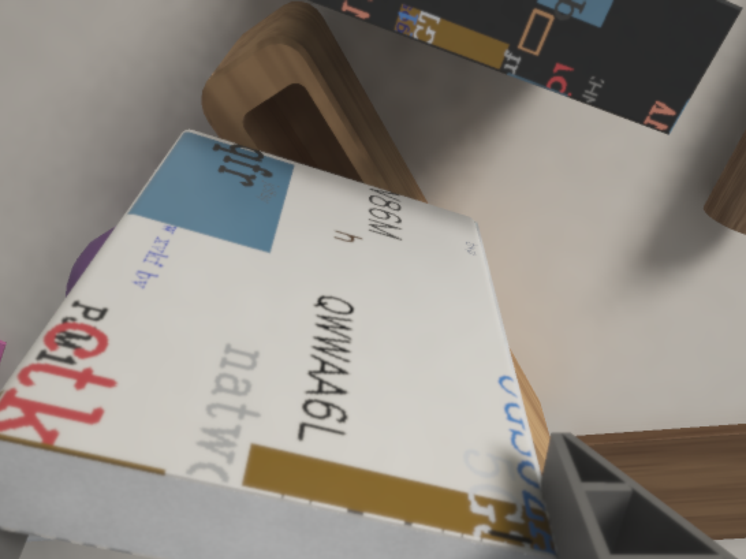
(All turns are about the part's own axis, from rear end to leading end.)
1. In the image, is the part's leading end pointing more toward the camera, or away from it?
away
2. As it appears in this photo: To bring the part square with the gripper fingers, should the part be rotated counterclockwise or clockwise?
counterclockwise
